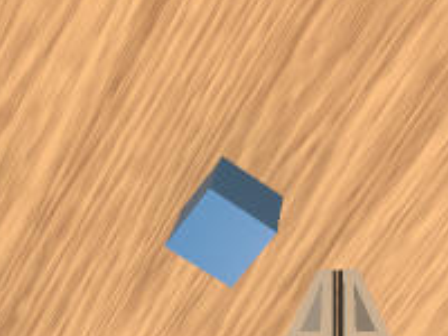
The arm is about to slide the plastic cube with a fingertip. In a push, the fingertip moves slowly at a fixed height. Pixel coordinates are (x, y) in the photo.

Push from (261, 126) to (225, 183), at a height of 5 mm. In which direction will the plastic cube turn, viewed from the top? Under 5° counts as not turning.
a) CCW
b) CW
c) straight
a
